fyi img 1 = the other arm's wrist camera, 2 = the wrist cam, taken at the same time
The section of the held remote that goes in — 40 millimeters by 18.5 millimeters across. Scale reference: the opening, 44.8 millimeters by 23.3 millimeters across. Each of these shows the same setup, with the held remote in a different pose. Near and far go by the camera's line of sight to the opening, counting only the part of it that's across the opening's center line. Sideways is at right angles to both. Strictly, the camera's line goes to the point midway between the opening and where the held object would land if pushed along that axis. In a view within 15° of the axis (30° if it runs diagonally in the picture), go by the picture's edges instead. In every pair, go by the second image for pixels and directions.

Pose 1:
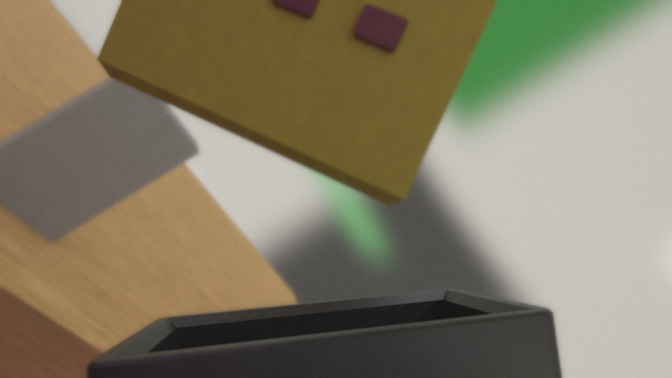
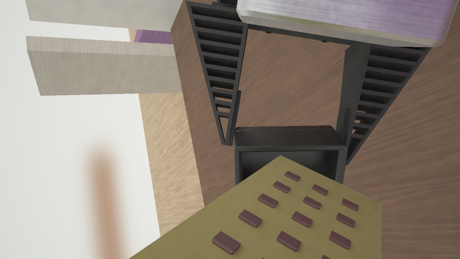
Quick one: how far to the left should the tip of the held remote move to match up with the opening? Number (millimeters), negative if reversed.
+8.5

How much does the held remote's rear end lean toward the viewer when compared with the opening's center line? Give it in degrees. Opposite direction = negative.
+24

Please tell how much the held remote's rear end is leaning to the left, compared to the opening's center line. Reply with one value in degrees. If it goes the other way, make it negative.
+19

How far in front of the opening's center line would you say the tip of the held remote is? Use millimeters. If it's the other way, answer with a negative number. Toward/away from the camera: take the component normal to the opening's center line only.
+1.9

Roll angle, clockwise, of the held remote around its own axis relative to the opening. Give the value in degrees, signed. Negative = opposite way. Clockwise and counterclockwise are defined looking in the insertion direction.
+17

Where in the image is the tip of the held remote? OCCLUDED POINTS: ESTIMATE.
(319, 196)

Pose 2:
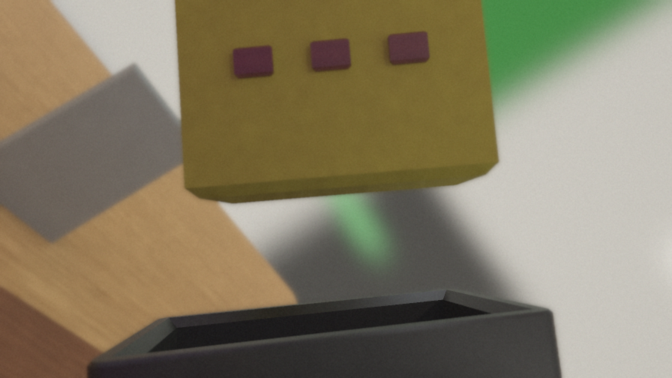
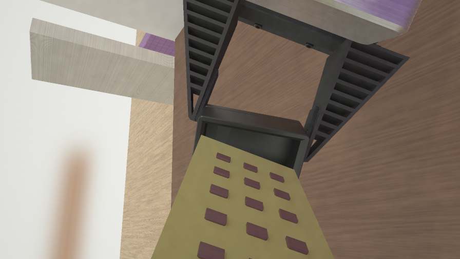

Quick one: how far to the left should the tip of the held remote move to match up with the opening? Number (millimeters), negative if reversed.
-3.8

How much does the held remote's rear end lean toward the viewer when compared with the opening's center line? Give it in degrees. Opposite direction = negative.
+3

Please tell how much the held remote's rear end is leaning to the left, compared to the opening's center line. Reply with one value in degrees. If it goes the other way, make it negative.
-1

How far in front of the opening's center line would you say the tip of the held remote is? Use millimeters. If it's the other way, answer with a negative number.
+1.0

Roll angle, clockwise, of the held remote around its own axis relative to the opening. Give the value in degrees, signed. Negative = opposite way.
+11

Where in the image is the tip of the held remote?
(239, 170)

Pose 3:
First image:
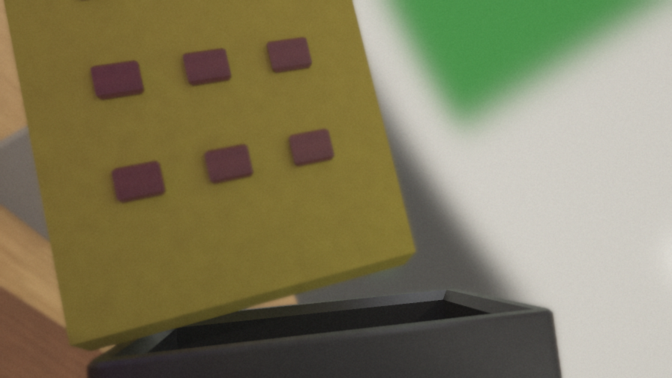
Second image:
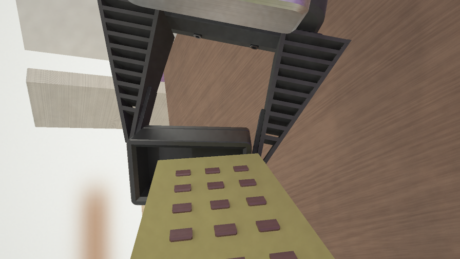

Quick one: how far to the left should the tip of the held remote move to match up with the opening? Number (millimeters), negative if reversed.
+8.4

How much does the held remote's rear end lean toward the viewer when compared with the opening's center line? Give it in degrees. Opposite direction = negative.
+4

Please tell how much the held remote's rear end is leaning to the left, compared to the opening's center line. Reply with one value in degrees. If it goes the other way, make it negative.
-9

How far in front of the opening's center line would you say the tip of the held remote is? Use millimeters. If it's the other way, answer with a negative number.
+3.4

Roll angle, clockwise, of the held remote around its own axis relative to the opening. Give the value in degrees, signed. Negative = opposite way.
-2

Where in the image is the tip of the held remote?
(209, 176)

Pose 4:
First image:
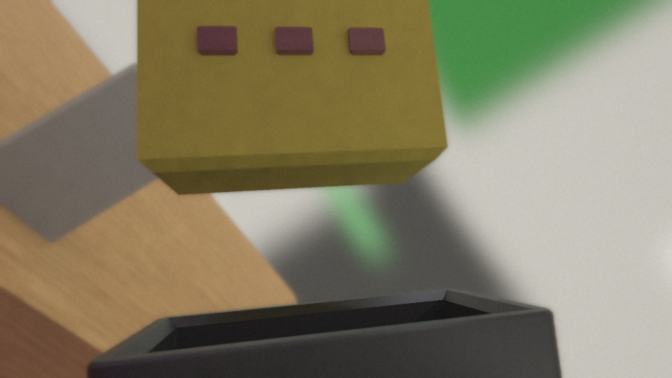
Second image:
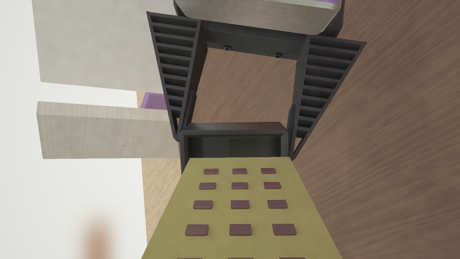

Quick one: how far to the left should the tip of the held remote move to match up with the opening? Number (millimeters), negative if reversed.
+2.5

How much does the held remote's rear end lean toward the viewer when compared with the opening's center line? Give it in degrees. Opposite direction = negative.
-3

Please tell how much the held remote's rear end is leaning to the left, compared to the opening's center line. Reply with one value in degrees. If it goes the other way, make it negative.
0

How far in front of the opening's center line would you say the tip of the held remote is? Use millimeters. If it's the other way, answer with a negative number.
-1.2

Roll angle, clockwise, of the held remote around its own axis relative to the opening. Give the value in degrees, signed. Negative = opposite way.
0

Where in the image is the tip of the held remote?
(239, 177)

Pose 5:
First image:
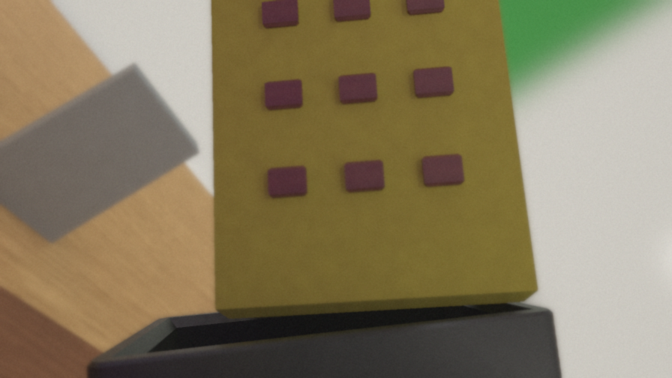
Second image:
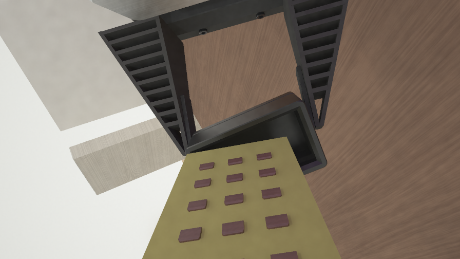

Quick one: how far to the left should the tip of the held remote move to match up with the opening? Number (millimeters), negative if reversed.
-6.7

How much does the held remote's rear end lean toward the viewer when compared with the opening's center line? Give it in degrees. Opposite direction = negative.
-2

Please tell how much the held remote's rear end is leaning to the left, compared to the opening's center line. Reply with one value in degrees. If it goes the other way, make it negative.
+1

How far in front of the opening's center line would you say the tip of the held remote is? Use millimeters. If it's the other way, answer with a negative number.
-2.2

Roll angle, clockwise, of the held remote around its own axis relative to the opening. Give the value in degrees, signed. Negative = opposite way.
+13

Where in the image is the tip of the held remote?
(240, 164)

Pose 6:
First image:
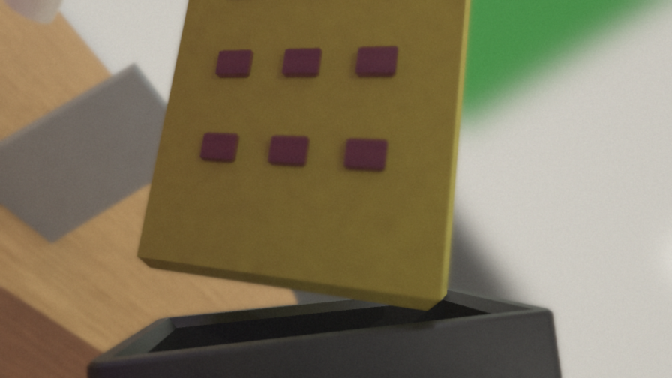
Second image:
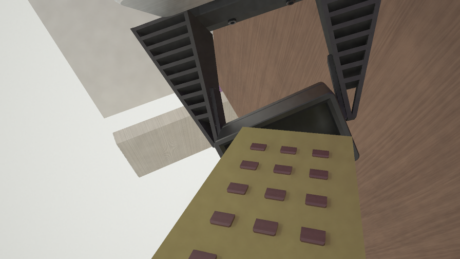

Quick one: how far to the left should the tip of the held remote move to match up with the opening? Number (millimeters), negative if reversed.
+3.4

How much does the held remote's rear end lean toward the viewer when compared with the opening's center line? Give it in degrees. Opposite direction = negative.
-4

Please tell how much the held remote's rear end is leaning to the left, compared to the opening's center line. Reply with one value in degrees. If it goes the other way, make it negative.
+11

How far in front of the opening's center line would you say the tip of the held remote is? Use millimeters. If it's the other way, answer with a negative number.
+1.2

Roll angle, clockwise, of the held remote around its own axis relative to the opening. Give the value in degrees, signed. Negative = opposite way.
+25

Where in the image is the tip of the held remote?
(293, 151)
